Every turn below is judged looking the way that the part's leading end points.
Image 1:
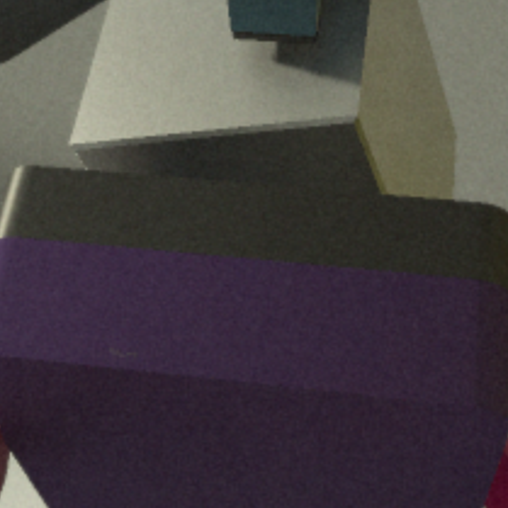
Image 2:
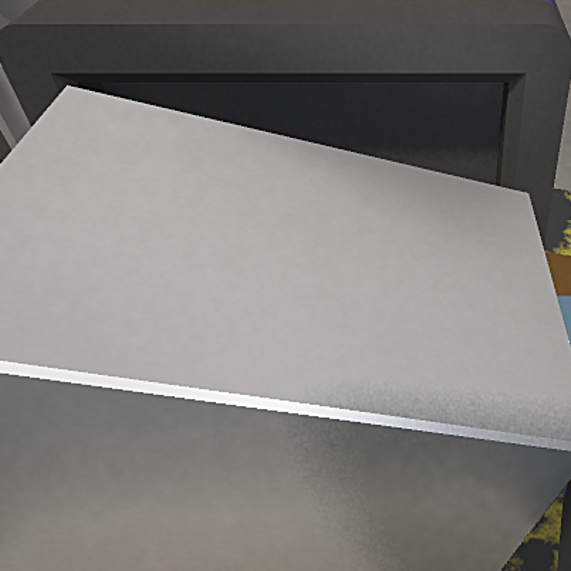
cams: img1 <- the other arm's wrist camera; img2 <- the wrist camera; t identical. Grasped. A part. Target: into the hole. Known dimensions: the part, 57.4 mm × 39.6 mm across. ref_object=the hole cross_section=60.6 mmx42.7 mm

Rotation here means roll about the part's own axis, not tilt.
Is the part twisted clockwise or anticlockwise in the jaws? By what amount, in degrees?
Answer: clockwise, 15.5°
